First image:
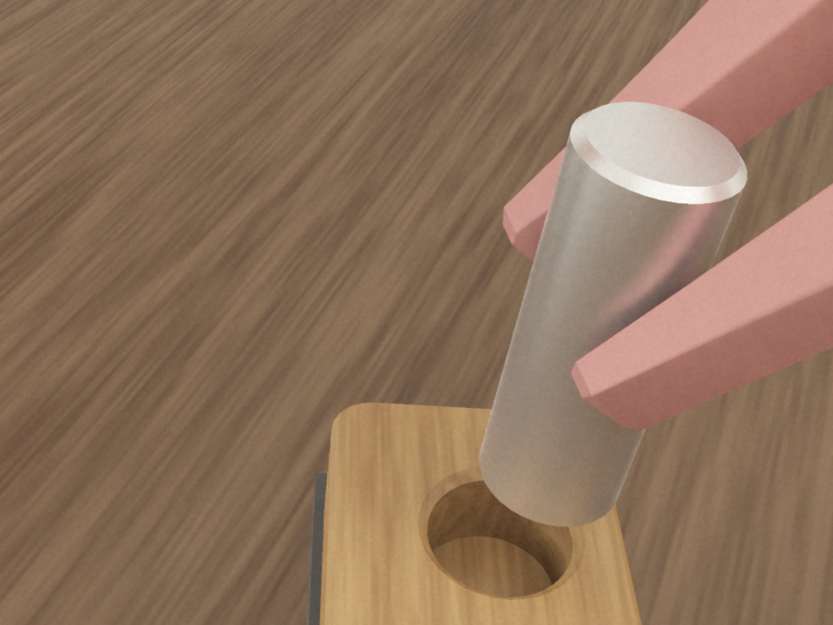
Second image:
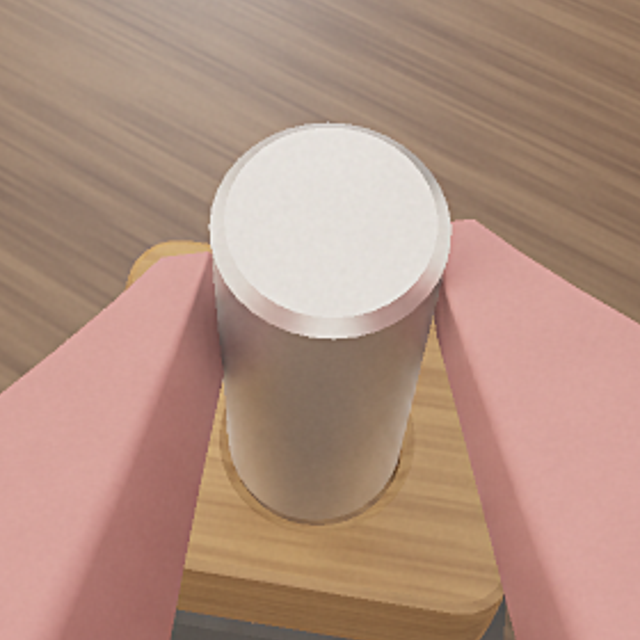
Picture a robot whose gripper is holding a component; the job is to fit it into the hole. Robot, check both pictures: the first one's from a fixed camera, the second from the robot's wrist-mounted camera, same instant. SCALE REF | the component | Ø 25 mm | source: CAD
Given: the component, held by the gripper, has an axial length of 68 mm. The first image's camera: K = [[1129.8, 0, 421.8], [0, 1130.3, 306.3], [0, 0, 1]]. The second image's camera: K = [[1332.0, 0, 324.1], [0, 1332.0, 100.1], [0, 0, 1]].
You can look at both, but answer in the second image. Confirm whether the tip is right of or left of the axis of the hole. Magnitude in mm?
left, 0.4 mm
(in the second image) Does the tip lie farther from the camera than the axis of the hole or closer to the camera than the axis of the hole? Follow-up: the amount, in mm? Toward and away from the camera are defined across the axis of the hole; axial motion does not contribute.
closer, 5.7 mm
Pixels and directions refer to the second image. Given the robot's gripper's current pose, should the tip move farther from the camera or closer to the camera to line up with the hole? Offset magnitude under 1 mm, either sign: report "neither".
farther
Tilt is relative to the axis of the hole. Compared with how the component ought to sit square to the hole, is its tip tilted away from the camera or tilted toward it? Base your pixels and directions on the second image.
Away from the camera
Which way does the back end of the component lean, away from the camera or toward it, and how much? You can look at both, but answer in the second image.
Toward the camera, 3 degrees.
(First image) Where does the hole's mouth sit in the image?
[501, 529]
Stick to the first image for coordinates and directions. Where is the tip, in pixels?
[547, 476]
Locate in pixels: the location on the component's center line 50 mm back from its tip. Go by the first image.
[626, 246]
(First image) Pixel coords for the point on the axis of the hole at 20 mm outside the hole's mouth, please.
[520, 453]
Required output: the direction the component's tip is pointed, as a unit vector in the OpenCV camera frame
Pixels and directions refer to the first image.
[-0.16, 0.77, 0.62]
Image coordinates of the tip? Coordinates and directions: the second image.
[314, 435]
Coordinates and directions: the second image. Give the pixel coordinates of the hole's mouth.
[317, 436]
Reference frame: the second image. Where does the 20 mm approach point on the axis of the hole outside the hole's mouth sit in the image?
[320, 383]
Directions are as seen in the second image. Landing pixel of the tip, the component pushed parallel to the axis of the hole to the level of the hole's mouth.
[312, 471]
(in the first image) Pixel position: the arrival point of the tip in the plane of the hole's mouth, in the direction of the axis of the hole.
[532, 529]
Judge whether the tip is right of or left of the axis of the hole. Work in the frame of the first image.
right
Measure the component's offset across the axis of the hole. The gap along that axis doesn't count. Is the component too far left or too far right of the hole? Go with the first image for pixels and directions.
right
